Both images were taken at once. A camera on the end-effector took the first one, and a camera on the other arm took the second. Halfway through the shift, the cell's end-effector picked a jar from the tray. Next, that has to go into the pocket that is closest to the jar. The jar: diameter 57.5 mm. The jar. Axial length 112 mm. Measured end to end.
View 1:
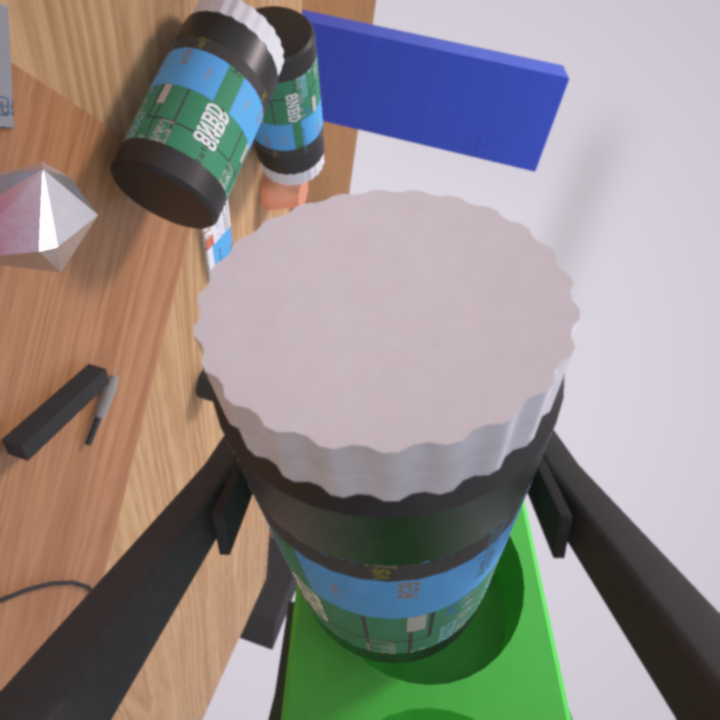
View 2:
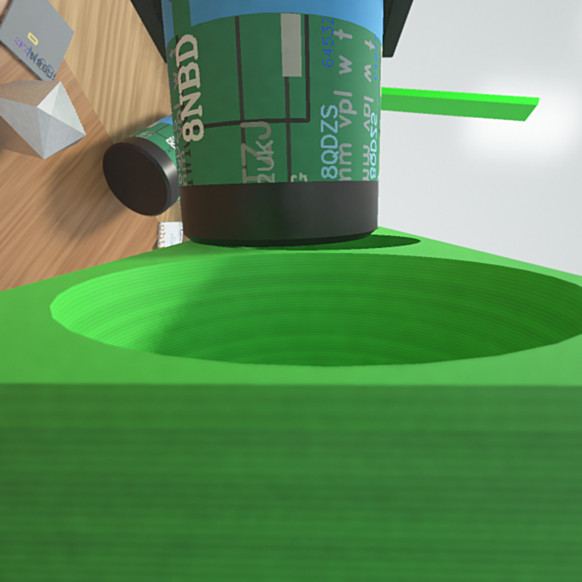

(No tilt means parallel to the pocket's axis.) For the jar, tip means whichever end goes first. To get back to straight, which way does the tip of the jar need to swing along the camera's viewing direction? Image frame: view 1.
Toward the camera

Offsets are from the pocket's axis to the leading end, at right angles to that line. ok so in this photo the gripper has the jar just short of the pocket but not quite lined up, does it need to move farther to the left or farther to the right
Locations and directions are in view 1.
farther to the right

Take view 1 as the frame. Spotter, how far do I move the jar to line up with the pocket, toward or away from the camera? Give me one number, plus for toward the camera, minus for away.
+1 mm

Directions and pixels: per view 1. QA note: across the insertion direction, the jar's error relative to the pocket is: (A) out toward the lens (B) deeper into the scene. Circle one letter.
B
